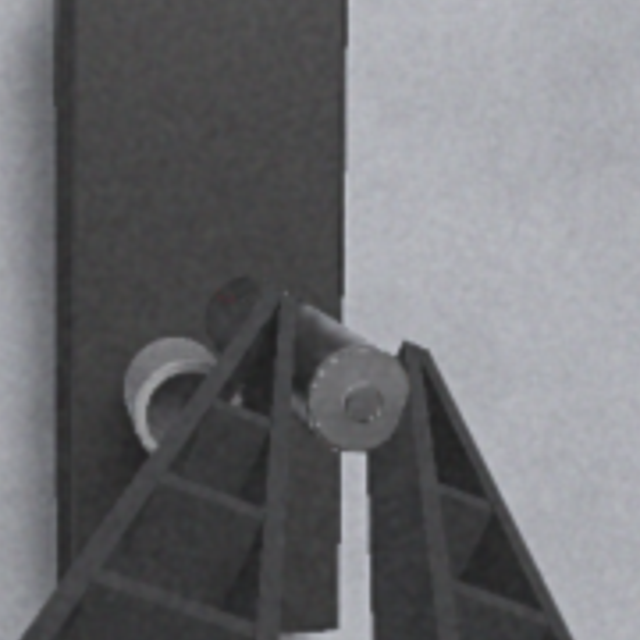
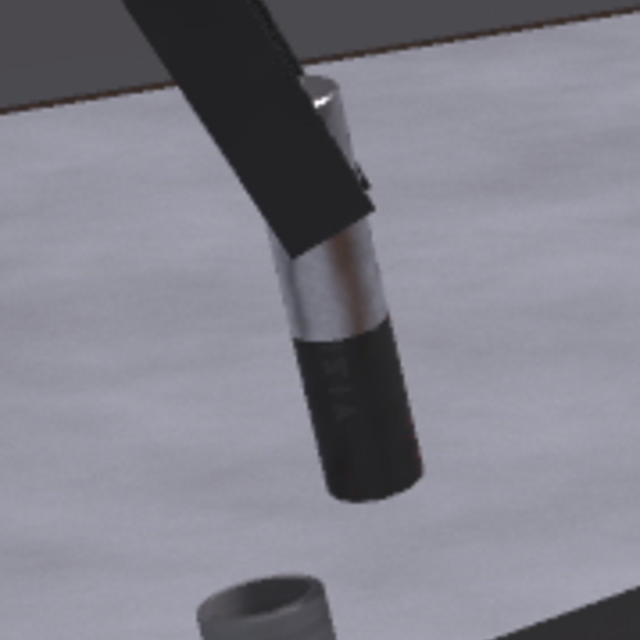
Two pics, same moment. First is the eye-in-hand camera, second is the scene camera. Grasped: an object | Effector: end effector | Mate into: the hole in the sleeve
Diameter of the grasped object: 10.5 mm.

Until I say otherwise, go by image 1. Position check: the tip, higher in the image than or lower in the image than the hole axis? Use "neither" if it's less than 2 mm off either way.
Higher

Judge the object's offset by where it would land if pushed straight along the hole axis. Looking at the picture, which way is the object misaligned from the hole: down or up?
Up

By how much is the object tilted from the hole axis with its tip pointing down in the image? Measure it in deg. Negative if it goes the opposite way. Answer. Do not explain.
-2

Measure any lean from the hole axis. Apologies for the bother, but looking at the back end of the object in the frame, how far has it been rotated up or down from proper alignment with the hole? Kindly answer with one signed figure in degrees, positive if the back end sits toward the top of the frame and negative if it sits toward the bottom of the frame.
-2°

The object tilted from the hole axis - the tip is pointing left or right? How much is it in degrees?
6° left

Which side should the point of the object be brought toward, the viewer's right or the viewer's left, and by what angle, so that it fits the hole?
The viewer's right, 6°

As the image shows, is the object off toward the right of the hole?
Yes

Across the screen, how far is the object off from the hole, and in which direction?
6.0 mm to the right
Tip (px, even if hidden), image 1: (246, 318)
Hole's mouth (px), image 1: (188, 413)
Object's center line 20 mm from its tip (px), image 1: (291, 350)
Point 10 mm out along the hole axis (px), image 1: (198, 430)
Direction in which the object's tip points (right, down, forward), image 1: [-0.28, -0.12, 0.95]
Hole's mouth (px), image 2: (259, 596)
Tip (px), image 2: (376, 483)
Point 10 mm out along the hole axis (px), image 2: (238, 508)
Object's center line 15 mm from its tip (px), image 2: (346, 353)
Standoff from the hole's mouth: 9.7 mm
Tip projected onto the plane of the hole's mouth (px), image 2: (395, 568)
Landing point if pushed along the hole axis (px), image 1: (235, 307)
